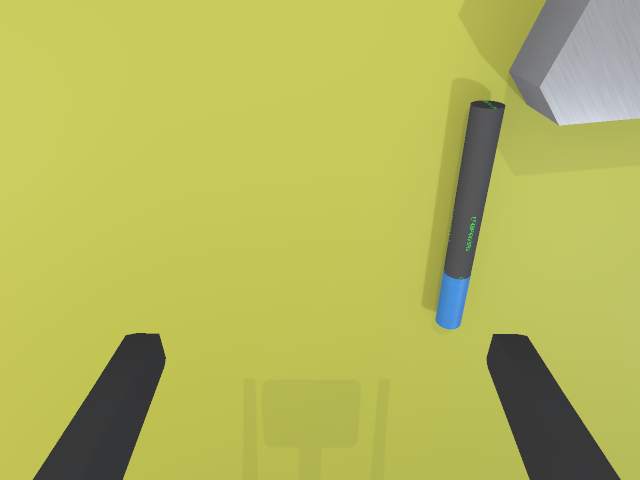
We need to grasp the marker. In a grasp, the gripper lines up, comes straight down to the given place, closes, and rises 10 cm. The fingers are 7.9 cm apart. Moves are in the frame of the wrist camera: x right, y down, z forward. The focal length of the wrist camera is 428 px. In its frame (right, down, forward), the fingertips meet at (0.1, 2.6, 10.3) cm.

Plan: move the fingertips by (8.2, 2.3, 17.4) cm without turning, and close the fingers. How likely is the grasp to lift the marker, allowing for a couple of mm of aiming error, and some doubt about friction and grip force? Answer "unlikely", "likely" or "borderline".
borderline

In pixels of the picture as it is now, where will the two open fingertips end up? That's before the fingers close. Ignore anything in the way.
(386, 314) and (509, 315)
